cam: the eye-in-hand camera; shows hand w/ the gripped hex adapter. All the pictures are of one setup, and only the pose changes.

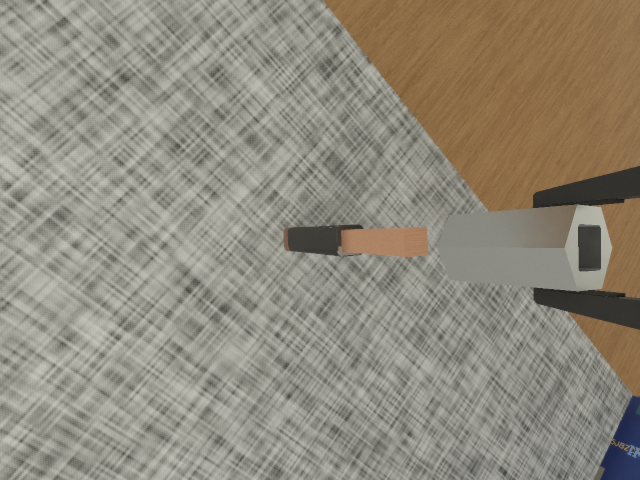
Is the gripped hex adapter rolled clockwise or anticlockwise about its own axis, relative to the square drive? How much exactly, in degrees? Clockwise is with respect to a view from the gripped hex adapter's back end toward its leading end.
clockwise, 4°
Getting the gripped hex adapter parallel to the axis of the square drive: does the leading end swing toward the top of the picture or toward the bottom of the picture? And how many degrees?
up, 2°
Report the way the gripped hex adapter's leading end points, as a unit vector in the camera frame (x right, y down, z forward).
[-0.53, 0.01, 0.85]

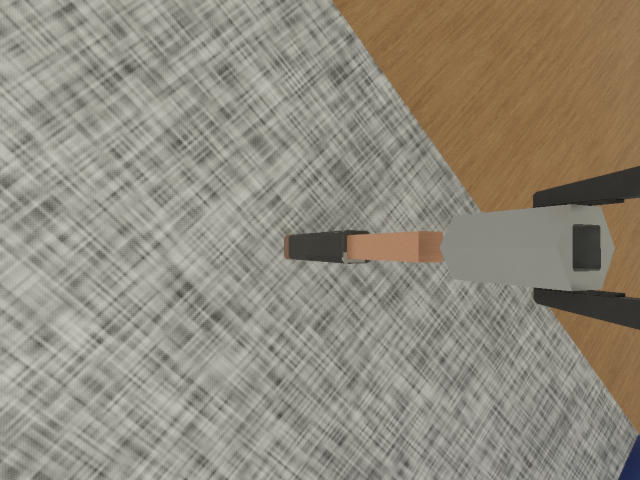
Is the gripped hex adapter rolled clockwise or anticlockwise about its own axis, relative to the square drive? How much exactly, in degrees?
0°
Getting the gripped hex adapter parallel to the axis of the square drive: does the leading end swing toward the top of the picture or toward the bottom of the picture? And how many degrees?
0°
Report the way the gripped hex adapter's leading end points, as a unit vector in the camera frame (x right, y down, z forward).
[-0.44, 0.02, 0.90]

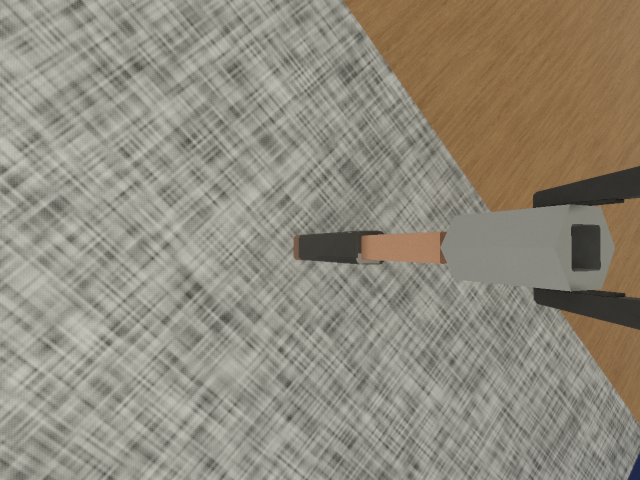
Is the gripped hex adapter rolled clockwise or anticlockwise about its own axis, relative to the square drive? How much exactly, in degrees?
0°
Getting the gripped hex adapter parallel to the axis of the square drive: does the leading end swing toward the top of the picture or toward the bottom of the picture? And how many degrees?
0°
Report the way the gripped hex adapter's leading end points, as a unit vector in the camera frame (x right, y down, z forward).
[-0.42, 0.02, 0.91]

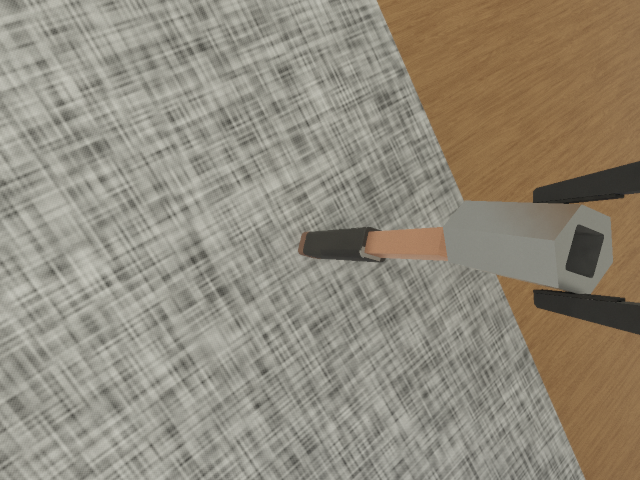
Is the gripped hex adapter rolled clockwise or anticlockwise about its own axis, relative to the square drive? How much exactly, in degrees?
anticlockwise, 1°
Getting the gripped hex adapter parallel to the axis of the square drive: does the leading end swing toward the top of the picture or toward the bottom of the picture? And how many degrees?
down, 7°
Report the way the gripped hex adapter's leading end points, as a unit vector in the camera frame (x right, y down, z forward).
[-0.40, -0.11, 0.91]

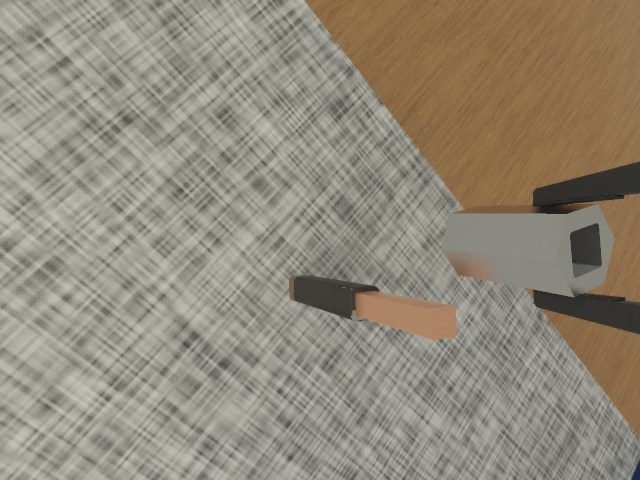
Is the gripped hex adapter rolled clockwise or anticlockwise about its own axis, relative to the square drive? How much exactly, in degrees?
anticlockwise, 12°
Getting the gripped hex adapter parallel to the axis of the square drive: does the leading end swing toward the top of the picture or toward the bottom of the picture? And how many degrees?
down, 5°
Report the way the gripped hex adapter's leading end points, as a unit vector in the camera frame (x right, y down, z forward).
[-0.43, -0.06, 0.90]

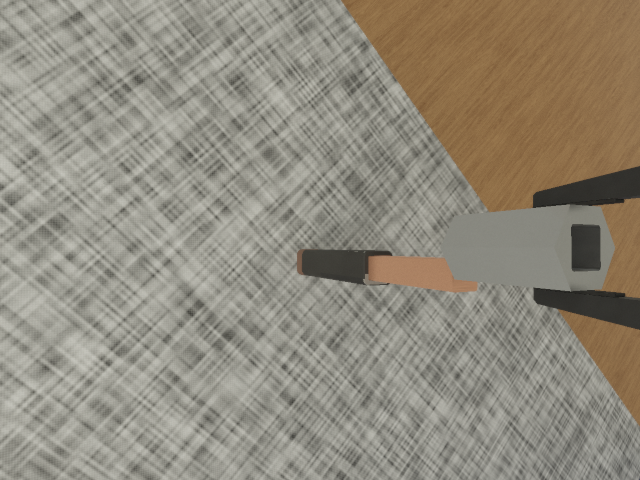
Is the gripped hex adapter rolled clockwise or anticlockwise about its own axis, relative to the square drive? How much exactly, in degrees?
0°
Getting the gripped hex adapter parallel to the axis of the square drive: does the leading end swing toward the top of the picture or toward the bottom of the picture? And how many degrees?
0°
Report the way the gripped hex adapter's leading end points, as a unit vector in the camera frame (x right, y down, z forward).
[-0.42, 0.02, 0.91]

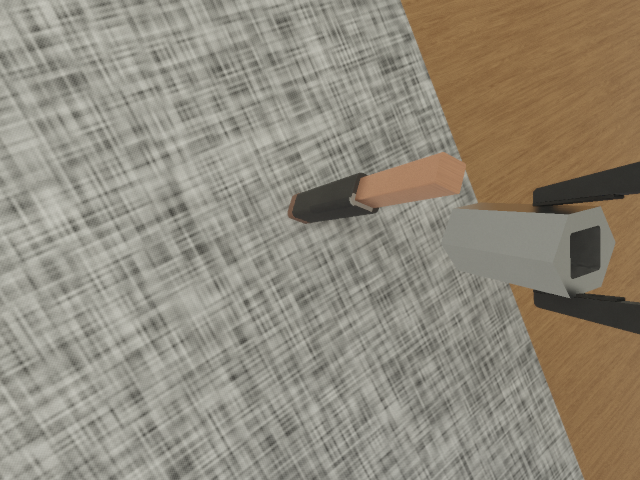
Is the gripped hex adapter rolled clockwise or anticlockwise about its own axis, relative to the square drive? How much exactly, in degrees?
anticlockwise, 29°
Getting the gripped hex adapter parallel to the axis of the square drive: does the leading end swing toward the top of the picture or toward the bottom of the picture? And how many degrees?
down, 7°
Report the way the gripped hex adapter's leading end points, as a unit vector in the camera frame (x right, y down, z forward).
[-0.41, -0.11, 0.91]

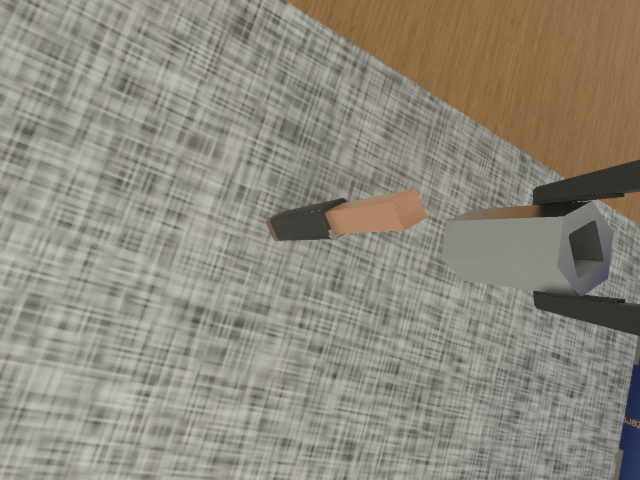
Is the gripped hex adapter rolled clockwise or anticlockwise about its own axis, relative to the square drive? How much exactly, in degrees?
clockwise, 6°
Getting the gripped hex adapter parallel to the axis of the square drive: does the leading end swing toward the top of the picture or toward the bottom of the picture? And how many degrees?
down, 1°
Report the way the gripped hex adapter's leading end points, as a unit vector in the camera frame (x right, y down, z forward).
[-0.43, -0.01, 0.90]
